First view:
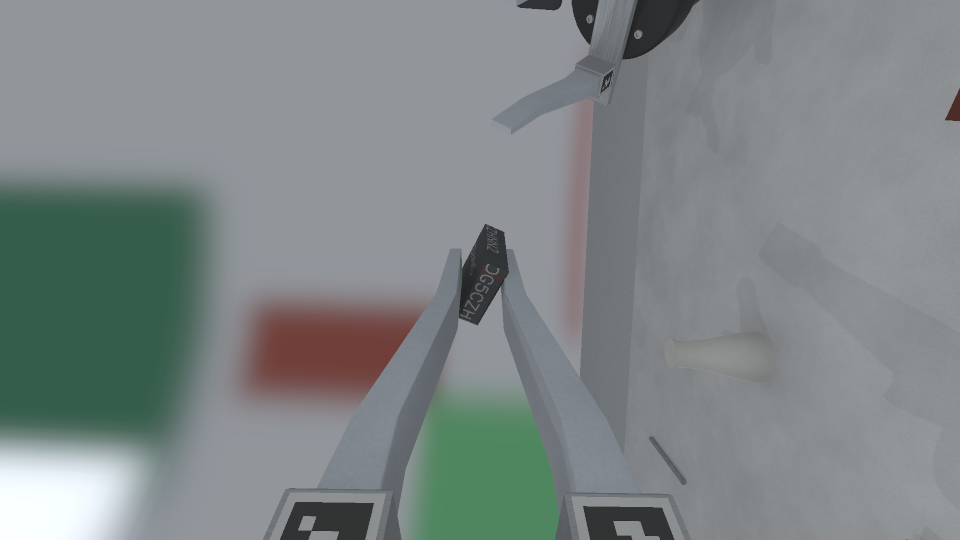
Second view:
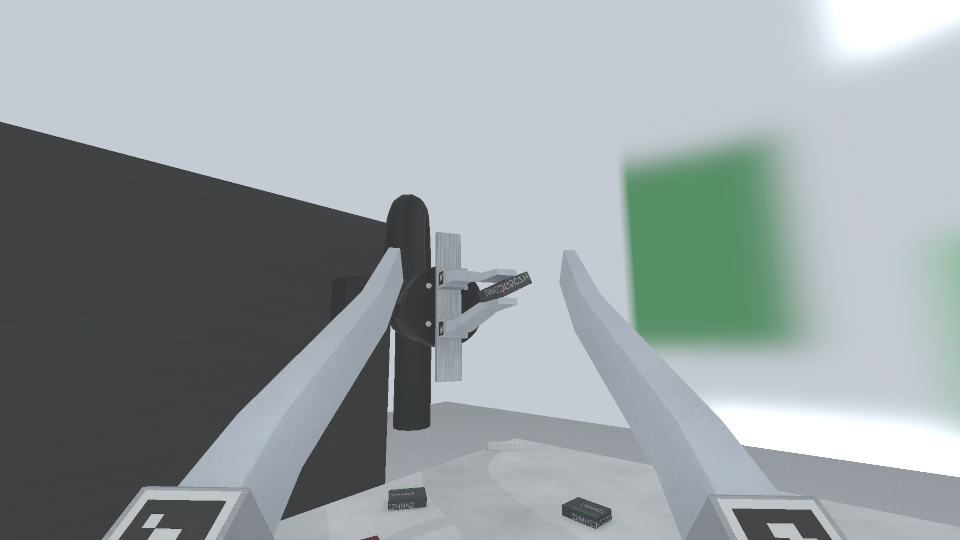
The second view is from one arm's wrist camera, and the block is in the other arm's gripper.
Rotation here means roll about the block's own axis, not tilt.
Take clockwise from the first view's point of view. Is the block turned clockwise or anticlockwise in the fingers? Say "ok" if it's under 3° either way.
Clockwise
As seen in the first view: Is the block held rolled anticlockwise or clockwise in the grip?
Clockwise
